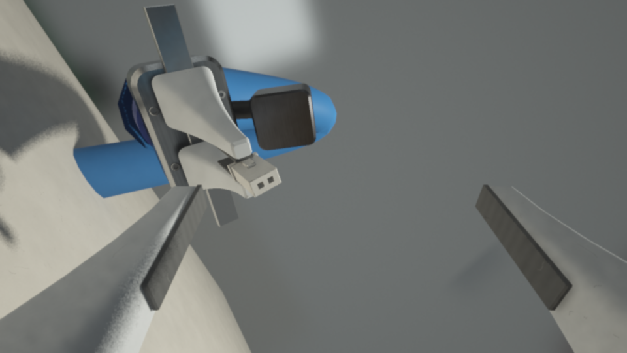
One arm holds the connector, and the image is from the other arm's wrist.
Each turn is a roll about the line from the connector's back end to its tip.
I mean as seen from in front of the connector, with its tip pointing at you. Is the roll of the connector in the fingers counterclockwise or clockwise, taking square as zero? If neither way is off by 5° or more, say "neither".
counterclockwise
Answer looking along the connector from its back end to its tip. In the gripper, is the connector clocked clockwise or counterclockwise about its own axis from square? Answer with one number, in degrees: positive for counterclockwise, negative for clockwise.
-7
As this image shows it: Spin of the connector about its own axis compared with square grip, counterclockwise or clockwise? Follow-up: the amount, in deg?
7° counterclockwise
